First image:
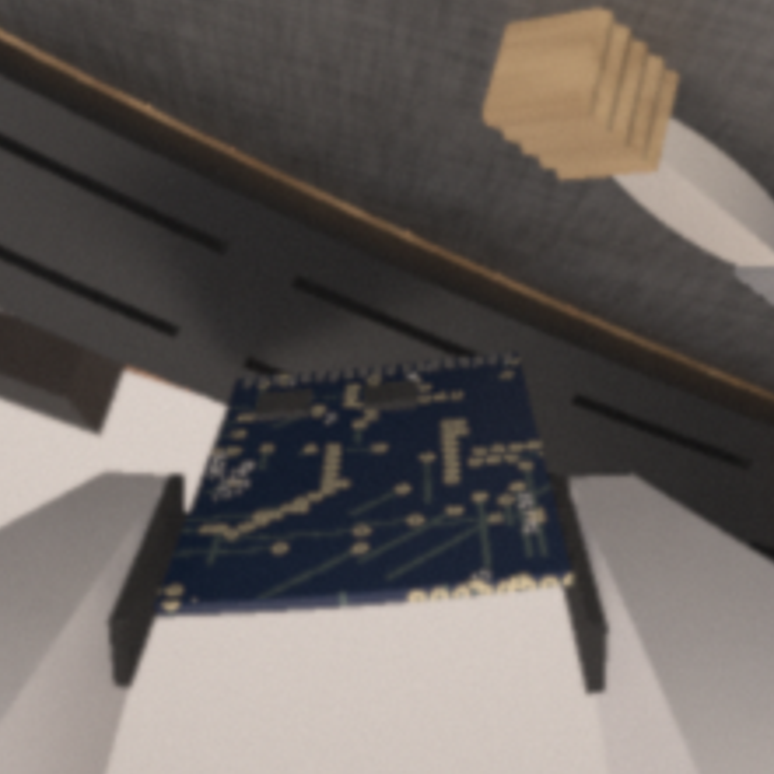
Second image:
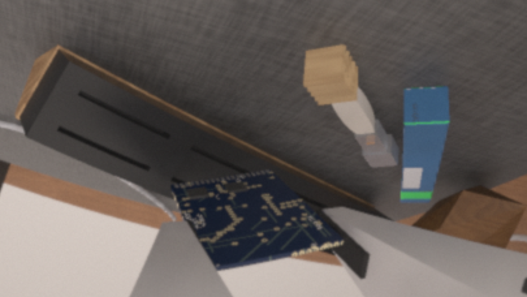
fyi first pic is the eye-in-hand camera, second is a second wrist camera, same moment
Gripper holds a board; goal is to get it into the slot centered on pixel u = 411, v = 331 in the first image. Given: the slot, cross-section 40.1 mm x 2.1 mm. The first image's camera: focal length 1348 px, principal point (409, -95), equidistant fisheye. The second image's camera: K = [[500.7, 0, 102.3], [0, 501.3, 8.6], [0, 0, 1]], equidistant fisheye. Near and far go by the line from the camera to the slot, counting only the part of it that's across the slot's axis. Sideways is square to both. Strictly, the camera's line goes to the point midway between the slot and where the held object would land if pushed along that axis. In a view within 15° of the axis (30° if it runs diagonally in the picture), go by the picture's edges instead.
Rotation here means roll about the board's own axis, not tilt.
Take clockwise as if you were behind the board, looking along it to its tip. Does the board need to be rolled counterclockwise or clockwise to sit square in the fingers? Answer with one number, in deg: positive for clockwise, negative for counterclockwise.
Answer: 6

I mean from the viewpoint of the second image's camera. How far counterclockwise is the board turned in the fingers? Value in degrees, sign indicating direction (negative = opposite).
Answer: 6
